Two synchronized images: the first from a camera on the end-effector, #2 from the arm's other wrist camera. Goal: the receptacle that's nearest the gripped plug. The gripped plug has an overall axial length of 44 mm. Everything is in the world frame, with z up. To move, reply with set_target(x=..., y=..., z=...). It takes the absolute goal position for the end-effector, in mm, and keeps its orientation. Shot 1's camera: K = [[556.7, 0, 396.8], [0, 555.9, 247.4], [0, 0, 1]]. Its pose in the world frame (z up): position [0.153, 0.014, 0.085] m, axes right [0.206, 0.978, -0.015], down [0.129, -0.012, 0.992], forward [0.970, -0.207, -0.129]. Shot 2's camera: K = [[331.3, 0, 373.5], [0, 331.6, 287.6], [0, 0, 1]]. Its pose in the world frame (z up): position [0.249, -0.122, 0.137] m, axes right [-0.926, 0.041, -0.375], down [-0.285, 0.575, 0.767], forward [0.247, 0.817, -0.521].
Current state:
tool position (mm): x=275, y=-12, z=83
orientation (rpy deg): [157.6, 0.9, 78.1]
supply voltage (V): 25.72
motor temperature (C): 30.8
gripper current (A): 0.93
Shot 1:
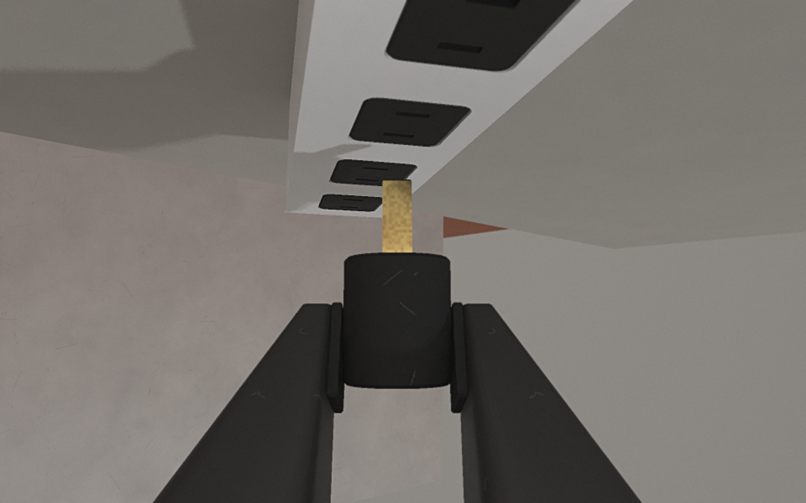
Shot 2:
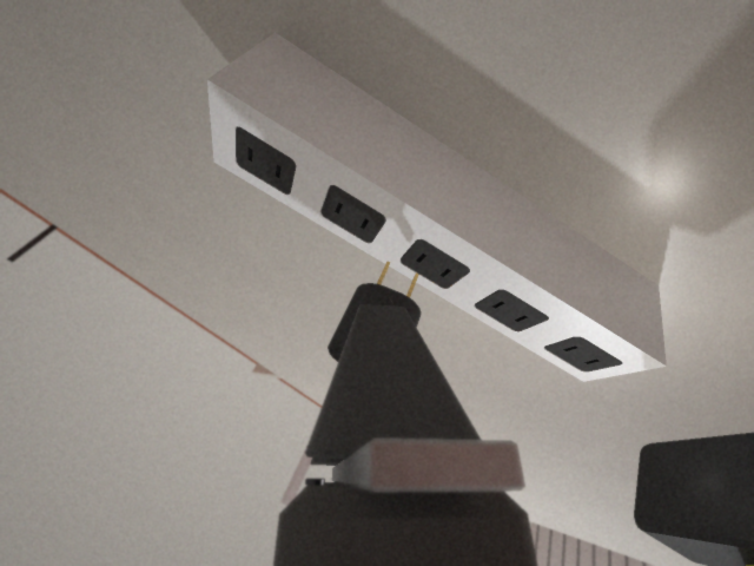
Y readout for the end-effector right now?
-12 mm
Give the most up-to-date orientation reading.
[157.6, 0.9, 78.1]
